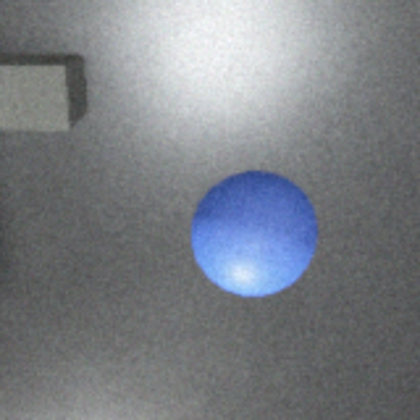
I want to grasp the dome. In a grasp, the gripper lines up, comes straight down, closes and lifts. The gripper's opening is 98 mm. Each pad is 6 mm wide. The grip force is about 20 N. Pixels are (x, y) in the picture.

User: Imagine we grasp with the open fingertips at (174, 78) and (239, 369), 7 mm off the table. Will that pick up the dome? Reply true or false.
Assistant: false
